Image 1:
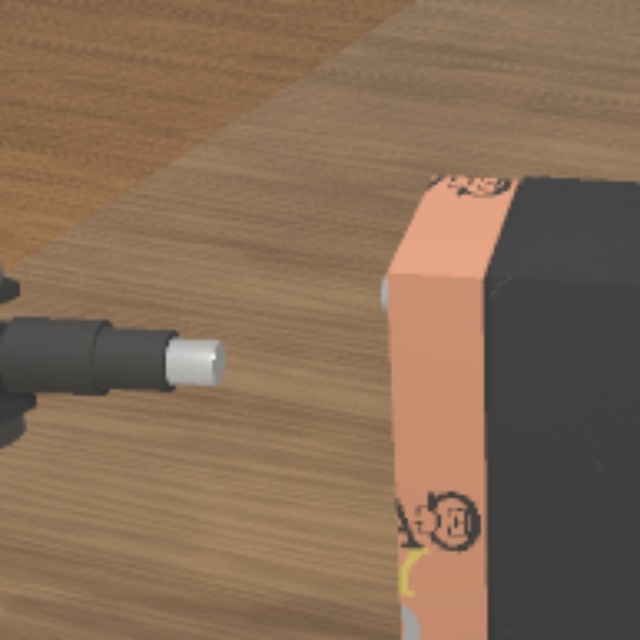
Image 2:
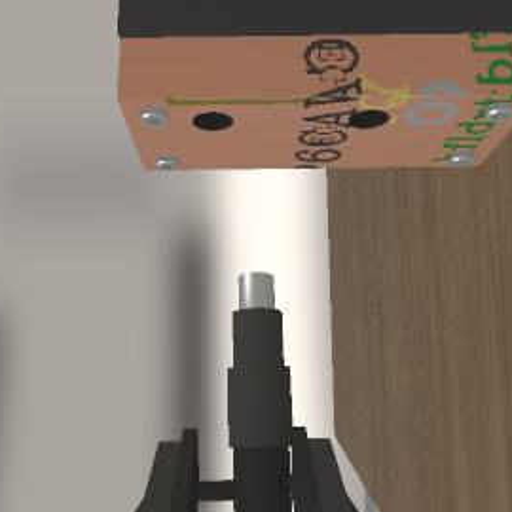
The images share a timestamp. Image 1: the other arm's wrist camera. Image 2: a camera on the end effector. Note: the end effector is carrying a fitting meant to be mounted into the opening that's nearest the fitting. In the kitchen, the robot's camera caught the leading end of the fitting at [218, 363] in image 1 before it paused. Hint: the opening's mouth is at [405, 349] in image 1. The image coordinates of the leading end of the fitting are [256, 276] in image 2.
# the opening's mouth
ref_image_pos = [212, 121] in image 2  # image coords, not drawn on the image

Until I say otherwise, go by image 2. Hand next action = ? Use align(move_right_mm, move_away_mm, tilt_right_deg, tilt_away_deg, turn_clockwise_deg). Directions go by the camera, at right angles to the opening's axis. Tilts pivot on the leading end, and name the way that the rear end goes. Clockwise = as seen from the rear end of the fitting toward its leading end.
align(-7.4, -6.0, 0, 1, 0)
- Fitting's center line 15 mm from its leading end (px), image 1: [109, 358]
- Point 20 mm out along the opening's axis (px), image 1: [254, 340]
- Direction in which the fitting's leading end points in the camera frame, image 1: [1.00, 0.04, -0.01]
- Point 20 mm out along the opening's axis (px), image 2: [212, 228]
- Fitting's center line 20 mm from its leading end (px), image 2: [259, 395]
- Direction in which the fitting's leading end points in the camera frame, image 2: [-0.02, -0.94, 0.34]
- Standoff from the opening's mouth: 27.1 mm
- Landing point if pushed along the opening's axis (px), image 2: [253, 135]
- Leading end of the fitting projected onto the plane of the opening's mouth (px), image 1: [415, 375]
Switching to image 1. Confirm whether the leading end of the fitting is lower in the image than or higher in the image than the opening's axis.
Lower
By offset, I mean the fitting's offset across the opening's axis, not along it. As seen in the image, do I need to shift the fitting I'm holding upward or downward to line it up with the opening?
upward
